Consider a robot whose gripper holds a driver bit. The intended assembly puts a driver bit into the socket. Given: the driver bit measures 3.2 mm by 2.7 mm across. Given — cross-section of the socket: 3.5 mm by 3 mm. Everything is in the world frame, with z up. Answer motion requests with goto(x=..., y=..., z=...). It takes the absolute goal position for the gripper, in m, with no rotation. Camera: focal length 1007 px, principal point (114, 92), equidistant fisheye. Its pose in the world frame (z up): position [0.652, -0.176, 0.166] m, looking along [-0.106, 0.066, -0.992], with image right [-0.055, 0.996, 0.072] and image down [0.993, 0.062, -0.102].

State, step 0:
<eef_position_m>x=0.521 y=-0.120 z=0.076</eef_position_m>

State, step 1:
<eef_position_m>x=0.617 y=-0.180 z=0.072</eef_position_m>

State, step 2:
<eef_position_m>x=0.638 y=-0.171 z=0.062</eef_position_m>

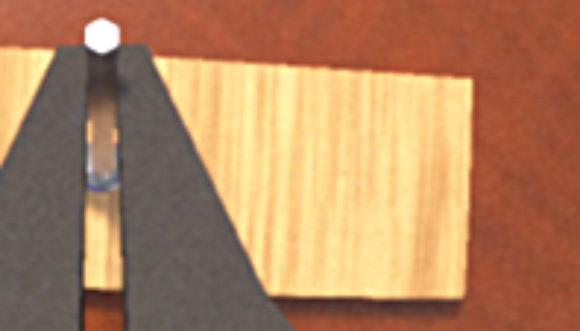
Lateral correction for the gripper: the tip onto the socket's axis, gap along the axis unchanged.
goto(x=0.638, y=-0.171, z=0.062)
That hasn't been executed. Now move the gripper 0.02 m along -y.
goto(x=0.638, y=-0.191, z=0.062)
